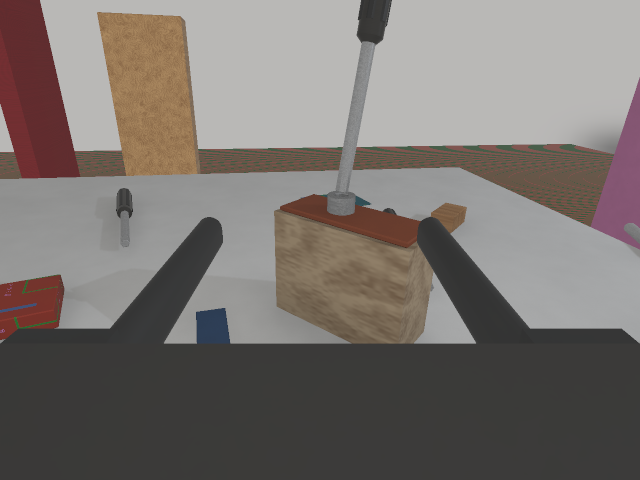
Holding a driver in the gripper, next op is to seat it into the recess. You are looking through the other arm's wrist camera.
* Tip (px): (341, 191)
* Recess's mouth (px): (341, 194)
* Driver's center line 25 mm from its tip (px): (349, 147)
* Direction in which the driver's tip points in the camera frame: [-0.17, 0.96, 0.24]
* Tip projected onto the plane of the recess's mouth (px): (341, 196)
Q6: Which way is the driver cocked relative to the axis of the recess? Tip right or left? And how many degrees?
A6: Left, 8°
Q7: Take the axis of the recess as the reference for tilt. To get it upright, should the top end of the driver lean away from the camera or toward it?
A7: toward
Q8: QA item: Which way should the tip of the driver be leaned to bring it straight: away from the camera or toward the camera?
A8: The tip should be leaned 10° away from the camera.
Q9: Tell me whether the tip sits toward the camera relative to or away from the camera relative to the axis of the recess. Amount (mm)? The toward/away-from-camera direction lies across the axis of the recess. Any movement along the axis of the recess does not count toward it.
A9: Toward, 3.5 mm
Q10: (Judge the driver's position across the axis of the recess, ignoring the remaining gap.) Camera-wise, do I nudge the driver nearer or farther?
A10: farther
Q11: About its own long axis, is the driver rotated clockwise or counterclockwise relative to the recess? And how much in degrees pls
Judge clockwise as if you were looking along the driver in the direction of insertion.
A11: Hard to tell from this view: probably between 51° clockwise and 14° clockwise. I'd look again from closer, or from another side.
